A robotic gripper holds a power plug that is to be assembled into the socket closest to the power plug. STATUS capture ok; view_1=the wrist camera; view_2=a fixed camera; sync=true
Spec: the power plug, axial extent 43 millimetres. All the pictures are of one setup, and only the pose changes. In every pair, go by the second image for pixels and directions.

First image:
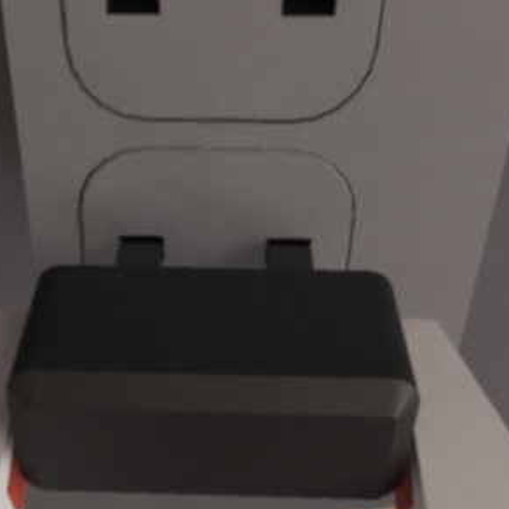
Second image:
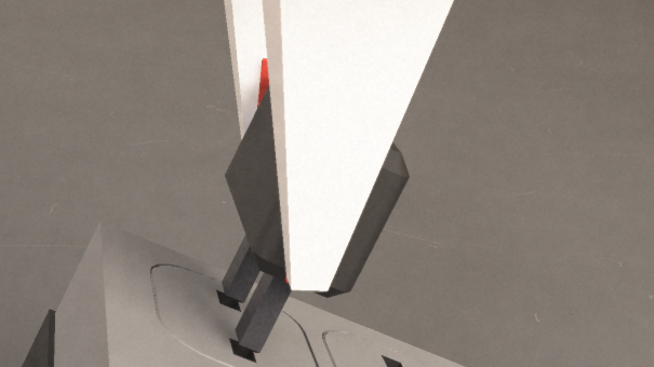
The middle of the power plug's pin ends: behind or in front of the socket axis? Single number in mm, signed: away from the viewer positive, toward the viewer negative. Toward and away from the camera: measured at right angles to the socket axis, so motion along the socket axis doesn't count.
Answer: 0

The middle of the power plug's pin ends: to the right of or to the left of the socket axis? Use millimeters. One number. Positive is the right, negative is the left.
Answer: 0

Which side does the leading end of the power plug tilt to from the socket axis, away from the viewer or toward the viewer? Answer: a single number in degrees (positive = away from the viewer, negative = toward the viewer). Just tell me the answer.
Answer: 0.0

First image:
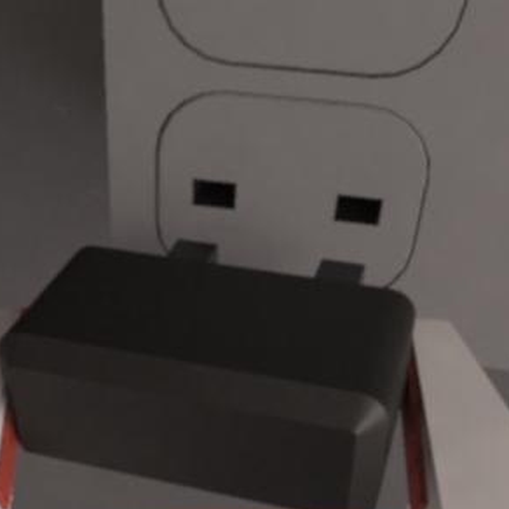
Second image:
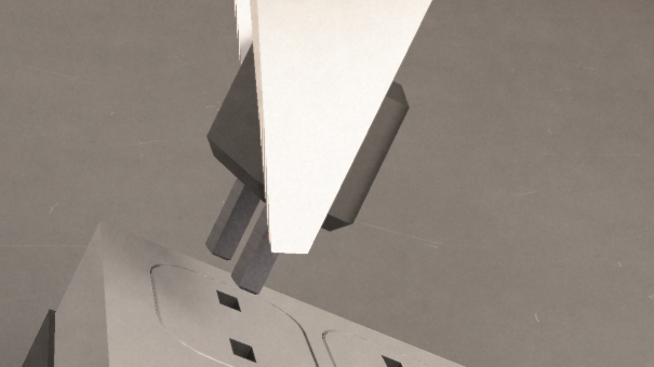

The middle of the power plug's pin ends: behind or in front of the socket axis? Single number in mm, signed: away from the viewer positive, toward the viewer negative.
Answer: -1

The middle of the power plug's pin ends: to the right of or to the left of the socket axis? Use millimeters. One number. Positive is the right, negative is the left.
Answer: -5

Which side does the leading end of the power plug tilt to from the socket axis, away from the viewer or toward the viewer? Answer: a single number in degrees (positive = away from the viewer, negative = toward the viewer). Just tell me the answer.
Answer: -7.8

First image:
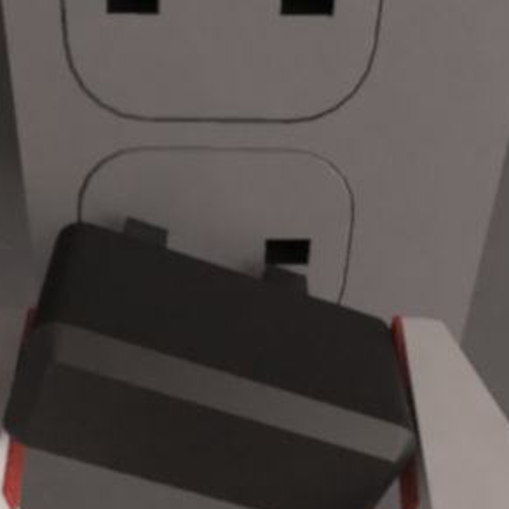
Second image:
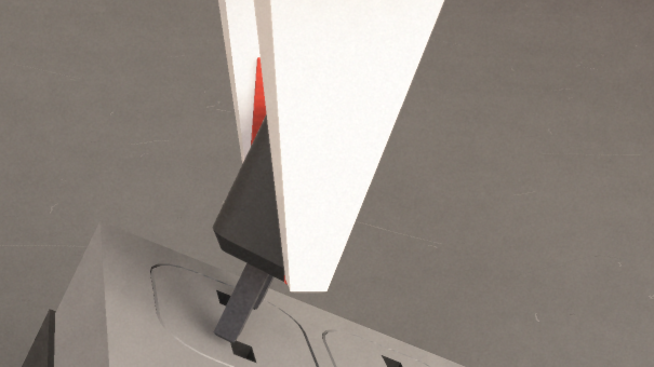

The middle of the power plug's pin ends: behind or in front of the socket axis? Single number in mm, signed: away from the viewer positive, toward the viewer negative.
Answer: 0

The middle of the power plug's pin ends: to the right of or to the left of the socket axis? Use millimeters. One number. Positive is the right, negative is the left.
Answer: 0

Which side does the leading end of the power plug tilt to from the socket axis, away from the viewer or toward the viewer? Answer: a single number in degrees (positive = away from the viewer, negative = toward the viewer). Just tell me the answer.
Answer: 0.2
